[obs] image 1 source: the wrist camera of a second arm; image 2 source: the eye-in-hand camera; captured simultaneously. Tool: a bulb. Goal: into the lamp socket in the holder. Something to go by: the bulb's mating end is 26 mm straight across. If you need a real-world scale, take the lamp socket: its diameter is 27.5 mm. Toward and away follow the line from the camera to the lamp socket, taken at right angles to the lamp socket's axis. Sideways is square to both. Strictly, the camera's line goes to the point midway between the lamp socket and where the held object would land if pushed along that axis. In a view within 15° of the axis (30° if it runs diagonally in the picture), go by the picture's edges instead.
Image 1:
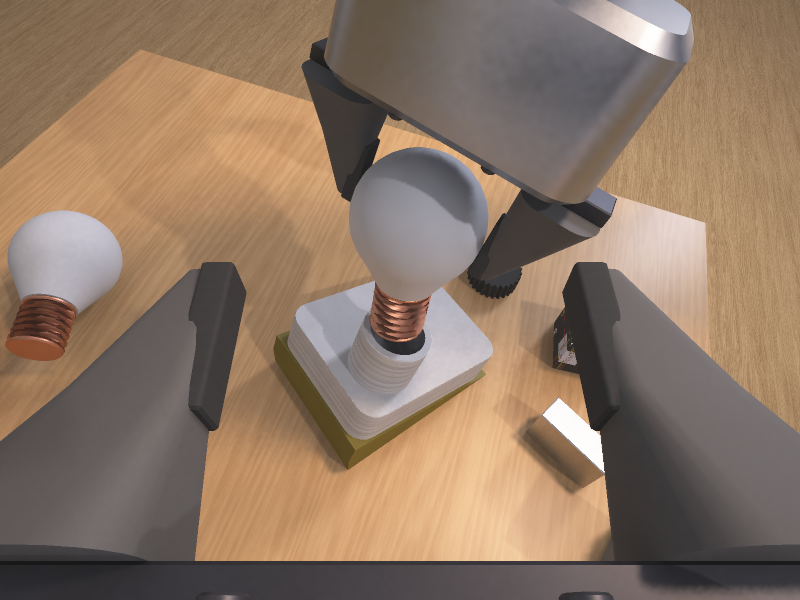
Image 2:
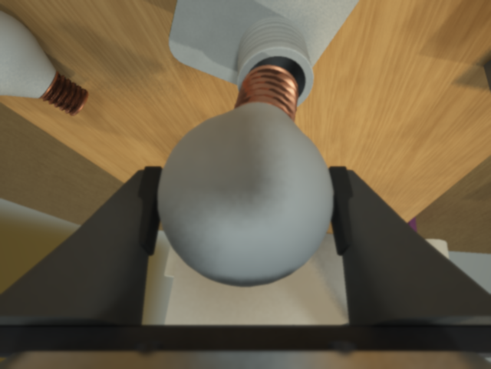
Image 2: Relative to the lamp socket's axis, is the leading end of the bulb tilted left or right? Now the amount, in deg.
11 degrees right
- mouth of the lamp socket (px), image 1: [398, 331]
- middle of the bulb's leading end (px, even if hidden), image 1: [396, 323]
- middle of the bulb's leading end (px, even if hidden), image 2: [270, 90]
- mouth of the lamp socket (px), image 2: [275, 85]
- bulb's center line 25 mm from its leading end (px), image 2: [261, 128]
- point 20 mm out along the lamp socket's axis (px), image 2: [278, 113]
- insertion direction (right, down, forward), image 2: [0.00, -0.81, 0.59]
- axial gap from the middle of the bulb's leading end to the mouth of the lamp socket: 4 mm
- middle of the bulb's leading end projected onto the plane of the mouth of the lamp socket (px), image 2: [269, 85]
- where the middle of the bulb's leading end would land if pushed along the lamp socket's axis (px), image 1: [393, 328]
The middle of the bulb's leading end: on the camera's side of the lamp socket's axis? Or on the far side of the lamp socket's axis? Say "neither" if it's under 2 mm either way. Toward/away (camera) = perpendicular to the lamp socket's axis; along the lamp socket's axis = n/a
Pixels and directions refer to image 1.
neither
